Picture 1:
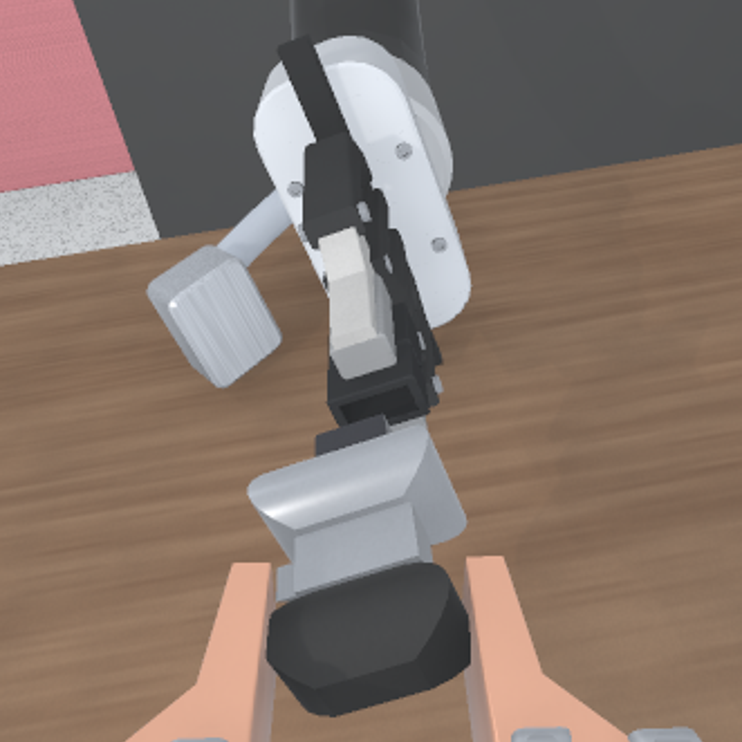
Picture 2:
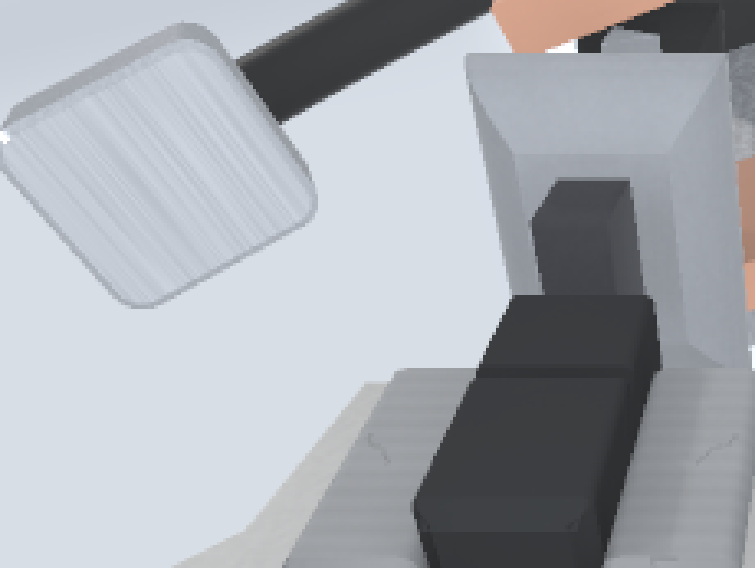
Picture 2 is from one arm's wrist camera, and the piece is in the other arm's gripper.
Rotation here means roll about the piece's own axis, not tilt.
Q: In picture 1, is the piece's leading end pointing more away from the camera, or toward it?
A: away
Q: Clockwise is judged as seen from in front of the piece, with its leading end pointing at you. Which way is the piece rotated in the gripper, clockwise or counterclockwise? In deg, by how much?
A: 19.2° clockwise
